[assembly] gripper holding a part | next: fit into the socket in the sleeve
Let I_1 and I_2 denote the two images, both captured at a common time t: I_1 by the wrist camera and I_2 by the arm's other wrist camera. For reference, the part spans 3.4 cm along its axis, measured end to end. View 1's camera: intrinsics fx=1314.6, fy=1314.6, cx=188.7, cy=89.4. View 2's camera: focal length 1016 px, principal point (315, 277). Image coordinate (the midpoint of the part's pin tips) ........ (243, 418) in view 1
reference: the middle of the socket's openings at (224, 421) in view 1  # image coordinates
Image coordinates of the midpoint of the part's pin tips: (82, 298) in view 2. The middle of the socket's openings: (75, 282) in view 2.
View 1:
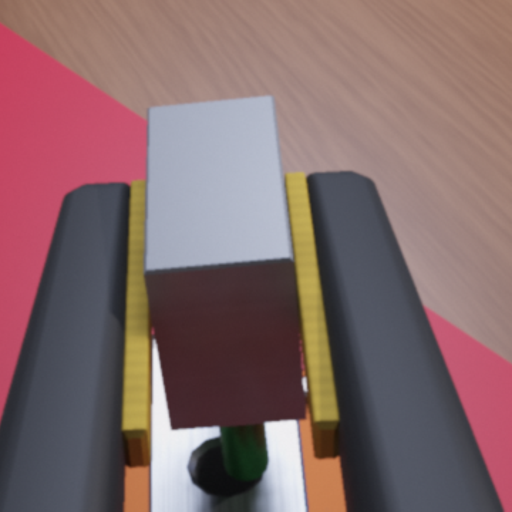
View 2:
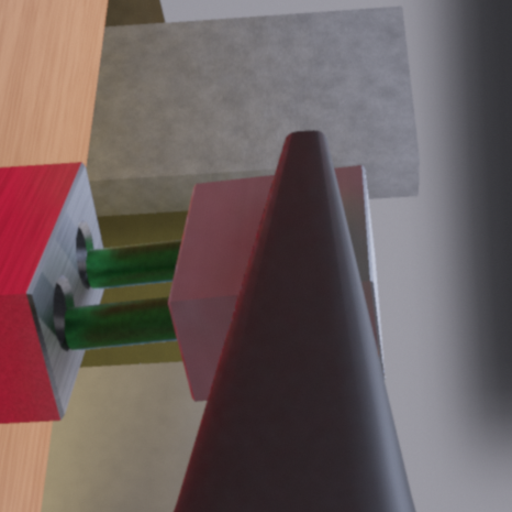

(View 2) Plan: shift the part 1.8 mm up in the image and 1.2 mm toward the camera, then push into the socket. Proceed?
Not yet. Swing the part's tail end 3° down in the image and 2° away from the camera, pivoting on its tip. Then make that move, and guide it straight in.

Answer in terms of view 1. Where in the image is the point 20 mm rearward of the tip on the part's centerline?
(226, 282)

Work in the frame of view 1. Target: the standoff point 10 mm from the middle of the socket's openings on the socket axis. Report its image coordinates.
(220, 355)

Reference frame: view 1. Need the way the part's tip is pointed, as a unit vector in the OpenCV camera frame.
[0.11, 0.82, 0.56]

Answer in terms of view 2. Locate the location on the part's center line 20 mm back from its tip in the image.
(254, 279)

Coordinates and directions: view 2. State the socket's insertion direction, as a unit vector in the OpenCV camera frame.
[-1.00, 0.06, 0.04]

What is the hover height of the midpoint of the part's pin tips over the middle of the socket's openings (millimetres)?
0.3

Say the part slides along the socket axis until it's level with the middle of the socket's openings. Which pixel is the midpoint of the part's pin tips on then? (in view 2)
(79, 298)

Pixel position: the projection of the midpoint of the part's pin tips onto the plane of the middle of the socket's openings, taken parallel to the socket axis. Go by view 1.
(244, 420)

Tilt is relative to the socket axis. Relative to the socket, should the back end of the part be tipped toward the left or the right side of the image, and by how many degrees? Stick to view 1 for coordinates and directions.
Toward the right side, 3 degrees

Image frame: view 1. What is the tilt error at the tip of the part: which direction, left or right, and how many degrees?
Right, 3°

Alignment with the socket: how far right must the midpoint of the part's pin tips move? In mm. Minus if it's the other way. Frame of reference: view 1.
-2.2

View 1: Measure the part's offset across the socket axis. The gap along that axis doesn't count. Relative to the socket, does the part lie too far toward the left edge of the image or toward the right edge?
It lies too far toward the right edge.
